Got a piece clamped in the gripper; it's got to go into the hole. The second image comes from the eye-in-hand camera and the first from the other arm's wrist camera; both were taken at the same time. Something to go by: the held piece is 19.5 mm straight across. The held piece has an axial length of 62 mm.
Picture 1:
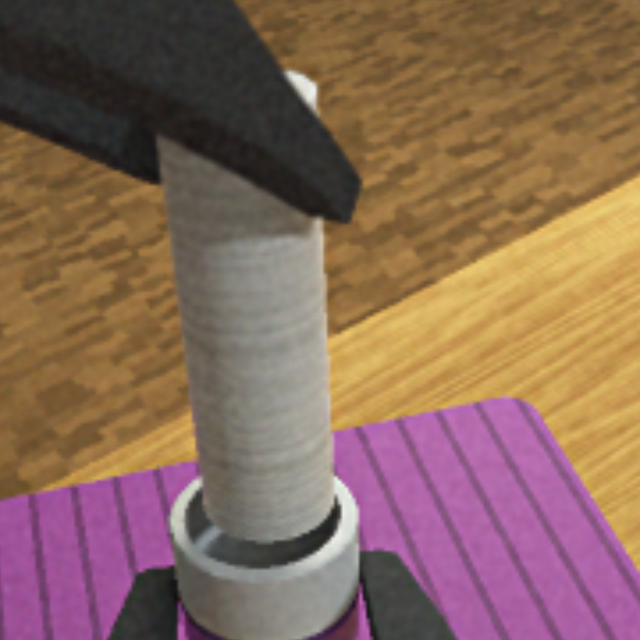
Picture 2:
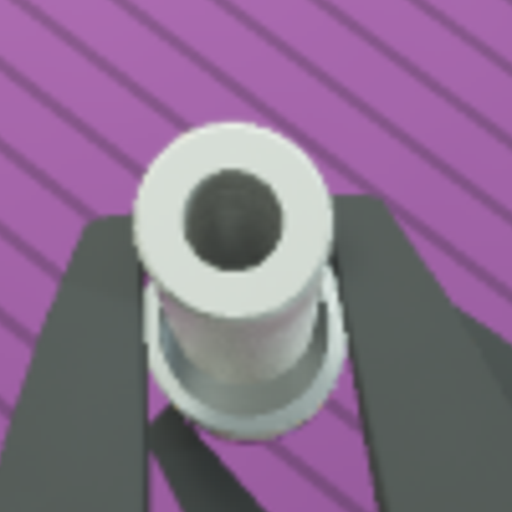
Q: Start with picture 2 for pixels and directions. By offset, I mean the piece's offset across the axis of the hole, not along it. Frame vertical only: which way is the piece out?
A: Toward the top

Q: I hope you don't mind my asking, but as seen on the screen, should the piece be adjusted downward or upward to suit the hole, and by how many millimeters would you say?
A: Downward, 2 mm

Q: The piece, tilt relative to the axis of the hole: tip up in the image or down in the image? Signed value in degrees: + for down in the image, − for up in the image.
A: 0

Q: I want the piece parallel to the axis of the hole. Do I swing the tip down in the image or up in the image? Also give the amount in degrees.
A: 0°
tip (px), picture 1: (268, 497)
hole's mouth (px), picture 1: (261, 513)
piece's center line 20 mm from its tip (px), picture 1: (258, 385)
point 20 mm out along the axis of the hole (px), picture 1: (251, 402)
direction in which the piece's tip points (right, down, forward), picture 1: [0.11, 0.85, 0.52]
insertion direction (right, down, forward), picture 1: [0.11, 0.85, 0.52]
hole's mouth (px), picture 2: (243, 324)
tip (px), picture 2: (242, 309)
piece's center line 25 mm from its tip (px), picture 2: (239, 279)
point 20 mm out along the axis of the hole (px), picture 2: (241, 303)
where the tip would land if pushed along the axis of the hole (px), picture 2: (242, 310)
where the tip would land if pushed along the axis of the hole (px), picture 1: (269, 506)

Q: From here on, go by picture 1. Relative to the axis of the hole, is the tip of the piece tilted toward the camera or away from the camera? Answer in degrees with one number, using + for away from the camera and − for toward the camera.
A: 0
